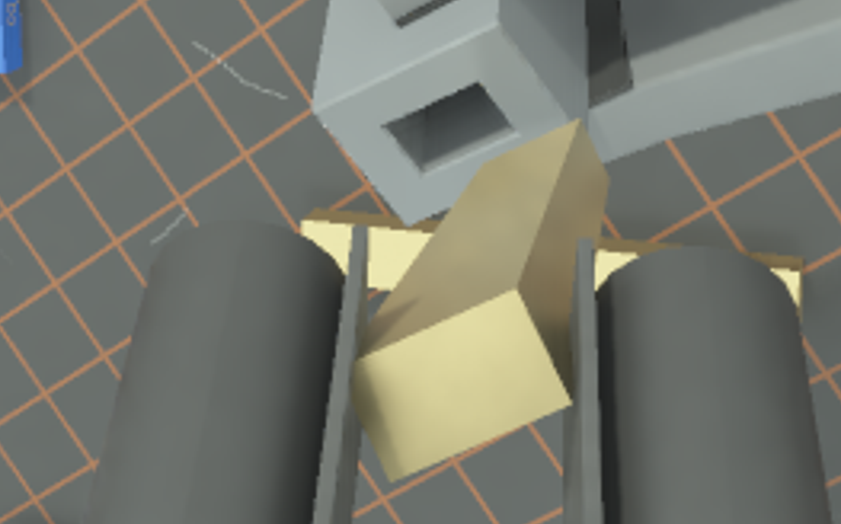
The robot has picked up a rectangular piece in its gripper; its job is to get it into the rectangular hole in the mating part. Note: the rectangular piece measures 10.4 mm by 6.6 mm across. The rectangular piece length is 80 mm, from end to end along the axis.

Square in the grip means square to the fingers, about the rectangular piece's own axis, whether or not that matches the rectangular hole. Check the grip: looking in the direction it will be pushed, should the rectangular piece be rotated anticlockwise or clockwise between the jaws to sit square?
It should be rotated clockwise between the jaws.
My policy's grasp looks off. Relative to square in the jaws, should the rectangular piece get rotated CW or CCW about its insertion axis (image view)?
CW
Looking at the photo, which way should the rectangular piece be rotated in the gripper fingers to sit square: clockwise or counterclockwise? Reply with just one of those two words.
clockwise
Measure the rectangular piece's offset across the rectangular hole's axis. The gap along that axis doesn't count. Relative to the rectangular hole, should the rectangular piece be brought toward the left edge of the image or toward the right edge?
It should be brought toward the left edge.
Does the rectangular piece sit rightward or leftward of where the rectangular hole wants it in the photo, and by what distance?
Rightward, 9.7 mm
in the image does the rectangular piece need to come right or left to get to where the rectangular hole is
left
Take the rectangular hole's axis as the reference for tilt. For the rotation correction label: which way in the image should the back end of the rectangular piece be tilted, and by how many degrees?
Right, 5°
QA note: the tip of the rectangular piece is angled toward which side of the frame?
Right
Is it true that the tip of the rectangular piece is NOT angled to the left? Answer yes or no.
yes
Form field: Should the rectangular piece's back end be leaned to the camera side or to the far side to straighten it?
The back end should be leaned 32° to the far side.
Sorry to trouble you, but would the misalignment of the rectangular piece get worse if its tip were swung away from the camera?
Yes
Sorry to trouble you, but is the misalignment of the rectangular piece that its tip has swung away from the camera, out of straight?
Yes
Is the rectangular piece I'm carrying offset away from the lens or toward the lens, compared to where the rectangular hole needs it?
It's offset toward the lens.
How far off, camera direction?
2.6 mm too close to the camera.
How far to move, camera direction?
2.6 mm away from the camera.
